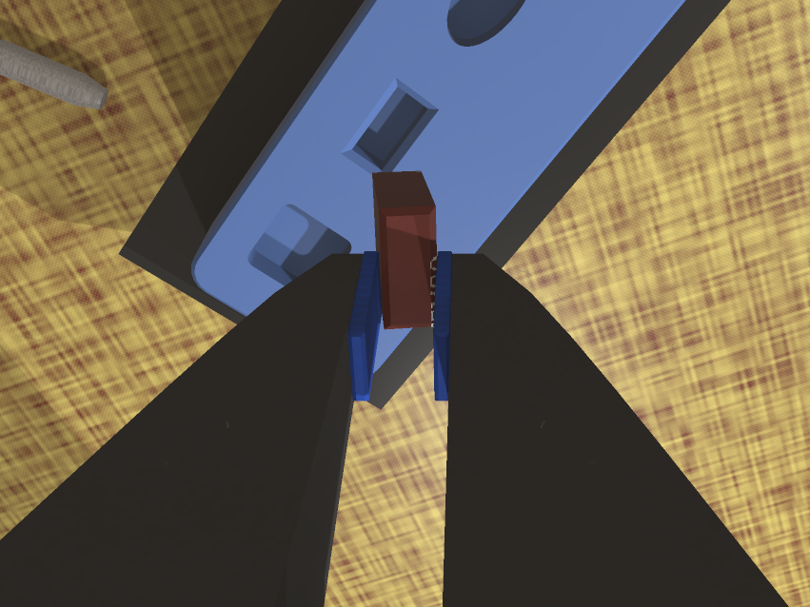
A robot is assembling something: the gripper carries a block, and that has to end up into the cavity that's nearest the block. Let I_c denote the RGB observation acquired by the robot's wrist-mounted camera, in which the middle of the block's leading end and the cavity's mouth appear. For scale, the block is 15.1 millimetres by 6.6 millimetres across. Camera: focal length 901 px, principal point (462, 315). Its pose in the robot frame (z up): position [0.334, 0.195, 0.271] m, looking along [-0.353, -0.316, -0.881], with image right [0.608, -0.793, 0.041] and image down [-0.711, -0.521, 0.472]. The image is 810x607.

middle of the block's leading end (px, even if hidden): (398, 224)
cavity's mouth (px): (389, 131)
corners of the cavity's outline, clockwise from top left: (397, 88), (428, 111), (381, 172), (351, 151)
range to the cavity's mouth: 18.2 cm
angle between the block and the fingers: 13°
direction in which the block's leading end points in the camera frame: [-0.13, -0.36, 0.92]
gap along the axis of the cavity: 57.5 mm
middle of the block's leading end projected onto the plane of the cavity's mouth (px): (404, 111)

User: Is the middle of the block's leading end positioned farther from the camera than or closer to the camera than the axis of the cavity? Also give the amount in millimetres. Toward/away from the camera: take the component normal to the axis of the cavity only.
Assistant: 4.4 mm closer

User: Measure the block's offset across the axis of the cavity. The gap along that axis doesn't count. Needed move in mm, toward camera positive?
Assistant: -4.4 mm

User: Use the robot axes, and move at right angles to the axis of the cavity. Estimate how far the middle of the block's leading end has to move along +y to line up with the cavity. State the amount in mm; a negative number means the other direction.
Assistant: 0.1

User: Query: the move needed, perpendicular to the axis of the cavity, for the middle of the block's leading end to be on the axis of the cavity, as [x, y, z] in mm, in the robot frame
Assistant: [-5.1, 0.1, 0.0]

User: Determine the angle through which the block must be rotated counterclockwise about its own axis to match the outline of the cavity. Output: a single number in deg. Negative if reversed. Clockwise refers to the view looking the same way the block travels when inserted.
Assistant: -38

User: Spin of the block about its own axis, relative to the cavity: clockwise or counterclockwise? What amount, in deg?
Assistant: 38° counterclockwise

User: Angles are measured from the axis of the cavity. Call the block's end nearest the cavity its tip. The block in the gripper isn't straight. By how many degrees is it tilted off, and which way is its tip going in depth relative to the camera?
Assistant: 8°, tip away from the camera

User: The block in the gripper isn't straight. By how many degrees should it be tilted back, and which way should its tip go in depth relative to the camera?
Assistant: 8°, tip toward the camera

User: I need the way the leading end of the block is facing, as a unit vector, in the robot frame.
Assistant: [-0.15, 0.00, -0.99]

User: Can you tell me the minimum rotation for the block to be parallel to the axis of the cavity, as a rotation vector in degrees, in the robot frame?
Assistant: [0, -9, 0]

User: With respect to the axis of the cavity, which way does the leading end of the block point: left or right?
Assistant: left

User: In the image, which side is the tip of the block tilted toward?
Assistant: Left
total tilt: 9°
